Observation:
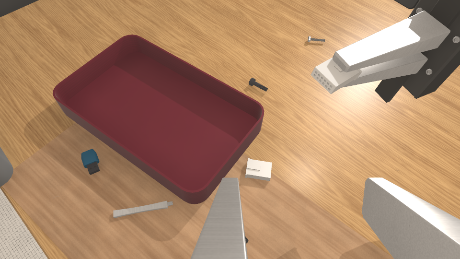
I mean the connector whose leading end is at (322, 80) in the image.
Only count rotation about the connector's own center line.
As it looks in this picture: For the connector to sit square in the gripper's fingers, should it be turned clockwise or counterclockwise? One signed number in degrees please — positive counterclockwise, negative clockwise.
4.8
